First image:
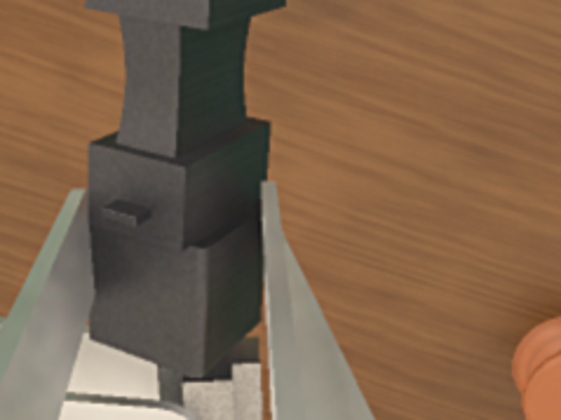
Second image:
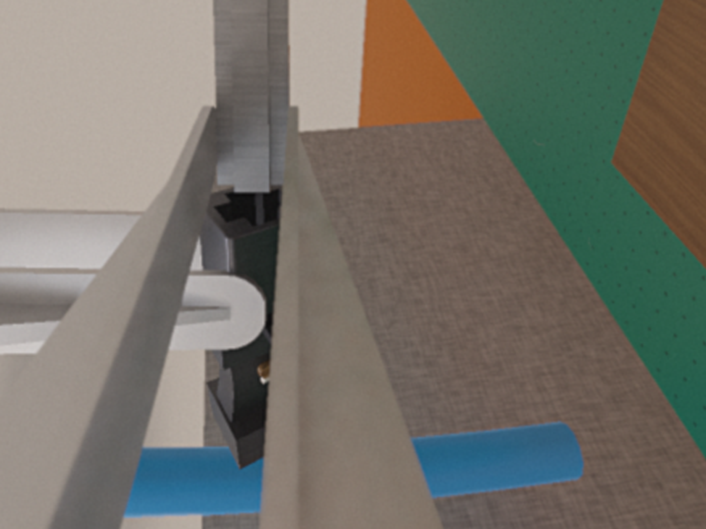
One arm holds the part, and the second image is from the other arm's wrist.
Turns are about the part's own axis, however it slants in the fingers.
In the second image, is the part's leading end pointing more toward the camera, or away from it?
Toward
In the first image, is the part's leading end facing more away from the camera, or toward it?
Away
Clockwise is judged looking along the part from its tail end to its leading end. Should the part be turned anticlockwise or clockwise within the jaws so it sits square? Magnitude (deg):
Anticlockwise, 29°
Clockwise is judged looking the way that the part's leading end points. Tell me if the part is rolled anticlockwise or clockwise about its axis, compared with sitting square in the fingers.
Clockwise
